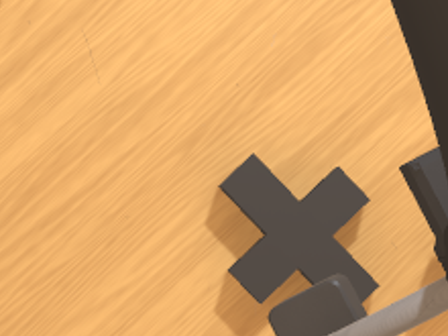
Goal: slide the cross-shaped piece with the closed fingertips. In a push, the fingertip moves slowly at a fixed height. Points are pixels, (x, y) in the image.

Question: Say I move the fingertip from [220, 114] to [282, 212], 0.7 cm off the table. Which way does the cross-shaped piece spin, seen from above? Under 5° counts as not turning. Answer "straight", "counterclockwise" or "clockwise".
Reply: straight

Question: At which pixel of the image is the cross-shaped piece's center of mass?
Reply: [298, 235]

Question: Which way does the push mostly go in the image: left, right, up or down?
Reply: down
